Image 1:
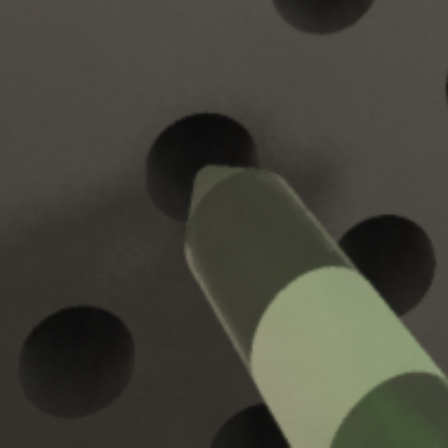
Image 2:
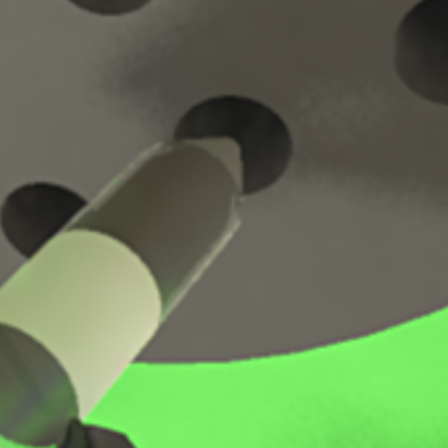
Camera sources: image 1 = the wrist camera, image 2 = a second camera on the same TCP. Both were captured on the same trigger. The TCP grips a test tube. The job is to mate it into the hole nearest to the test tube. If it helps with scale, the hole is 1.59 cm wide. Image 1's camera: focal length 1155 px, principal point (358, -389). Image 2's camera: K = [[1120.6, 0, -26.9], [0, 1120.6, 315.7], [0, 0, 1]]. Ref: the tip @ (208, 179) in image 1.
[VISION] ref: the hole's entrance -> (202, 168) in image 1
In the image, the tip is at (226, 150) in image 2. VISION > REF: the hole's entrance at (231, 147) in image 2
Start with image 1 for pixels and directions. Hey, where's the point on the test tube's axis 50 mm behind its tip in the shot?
(371, 416)
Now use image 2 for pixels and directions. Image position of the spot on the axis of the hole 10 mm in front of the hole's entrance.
(220, 189)
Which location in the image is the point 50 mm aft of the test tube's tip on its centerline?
(37, 356)
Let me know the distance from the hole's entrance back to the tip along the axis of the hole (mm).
2.1 mm
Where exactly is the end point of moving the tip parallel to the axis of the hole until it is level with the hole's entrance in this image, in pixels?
(228, 142)
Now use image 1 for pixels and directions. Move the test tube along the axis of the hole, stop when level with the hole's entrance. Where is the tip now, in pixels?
(207, 171)
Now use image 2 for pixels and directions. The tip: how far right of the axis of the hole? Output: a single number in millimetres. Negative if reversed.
-0.5
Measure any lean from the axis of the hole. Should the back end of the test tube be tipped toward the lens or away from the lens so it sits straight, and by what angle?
Away from the lens, 3°
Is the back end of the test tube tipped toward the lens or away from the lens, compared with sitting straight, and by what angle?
Toward the lens, 3°
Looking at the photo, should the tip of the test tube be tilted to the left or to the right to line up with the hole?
To the left.
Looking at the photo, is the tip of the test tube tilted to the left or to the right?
To the right.
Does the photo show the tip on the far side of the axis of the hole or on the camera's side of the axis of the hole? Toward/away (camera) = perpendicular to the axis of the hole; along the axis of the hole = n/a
camera's side
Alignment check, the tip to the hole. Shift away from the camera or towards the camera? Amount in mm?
away, 0.6 mm
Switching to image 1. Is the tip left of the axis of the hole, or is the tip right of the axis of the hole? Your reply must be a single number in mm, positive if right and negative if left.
+0.6
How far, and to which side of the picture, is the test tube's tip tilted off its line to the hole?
16° to the left
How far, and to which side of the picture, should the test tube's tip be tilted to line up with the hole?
16° to the right
